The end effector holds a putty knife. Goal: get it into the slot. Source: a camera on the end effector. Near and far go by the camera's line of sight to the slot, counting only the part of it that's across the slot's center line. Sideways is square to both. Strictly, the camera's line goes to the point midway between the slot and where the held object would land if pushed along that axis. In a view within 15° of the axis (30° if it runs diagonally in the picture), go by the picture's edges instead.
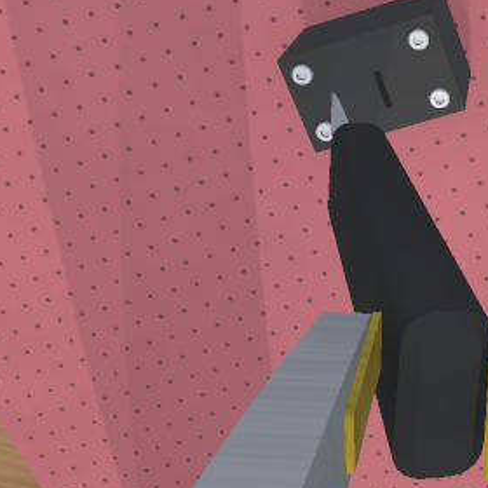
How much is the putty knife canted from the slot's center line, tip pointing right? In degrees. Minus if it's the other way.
-12

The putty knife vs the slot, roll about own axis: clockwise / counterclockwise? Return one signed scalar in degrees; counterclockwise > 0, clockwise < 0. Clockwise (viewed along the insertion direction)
-24

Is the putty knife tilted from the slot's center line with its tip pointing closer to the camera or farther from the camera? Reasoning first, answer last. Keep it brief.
Tip at [332, 111]
50 mm back along its center line: [355, 171]
If it were straight, that would be at [284, 197]
The difference has a component of 48.3 px closer to the camera
At about 4.44 px/mm, that's 48.3 / 4.44 = 10.9 mm
Its rear end leans asin(10.9 / 50) = 13° that way, so its tip points farther from the camera
So: farther

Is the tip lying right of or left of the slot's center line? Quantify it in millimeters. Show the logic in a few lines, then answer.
Tip at [332, 111], slot at [382, 89]
Gap along the axis ≈ 20.5 mm
Pushed straight in, it lands at [346, 85]
Its miss has a component of 34.3 px left
Scale that way ≈ 3.7 px/mm
Offset = 34.3 / 3.7 = 9.3 mm
So: left, 9.3 mm
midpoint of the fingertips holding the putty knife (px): [436, 340]
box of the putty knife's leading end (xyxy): [330, 93, 334, 129]
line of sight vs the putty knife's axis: 15°
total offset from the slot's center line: 9.9 mm
